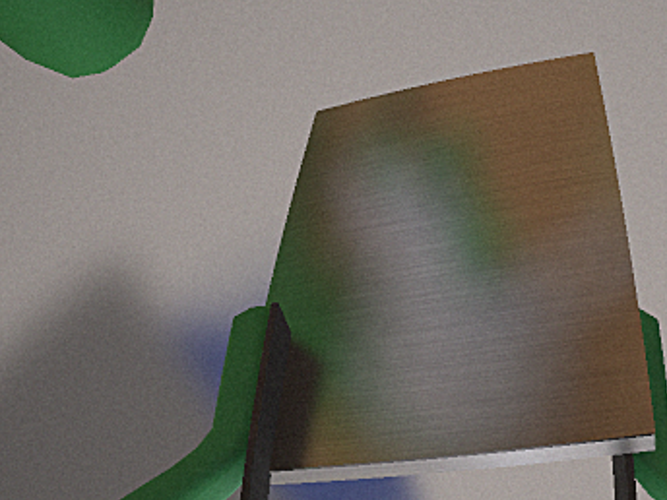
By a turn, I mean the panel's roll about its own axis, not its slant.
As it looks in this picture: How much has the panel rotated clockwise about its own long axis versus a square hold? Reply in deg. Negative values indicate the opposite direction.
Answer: -14.8

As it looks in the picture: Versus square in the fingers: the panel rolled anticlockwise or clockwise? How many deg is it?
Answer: Anticlockwise, 14.8 degrees

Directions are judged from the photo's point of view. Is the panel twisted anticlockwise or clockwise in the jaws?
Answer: Anticlockwise

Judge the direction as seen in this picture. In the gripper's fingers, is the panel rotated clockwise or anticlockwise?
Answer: Anticlockwise
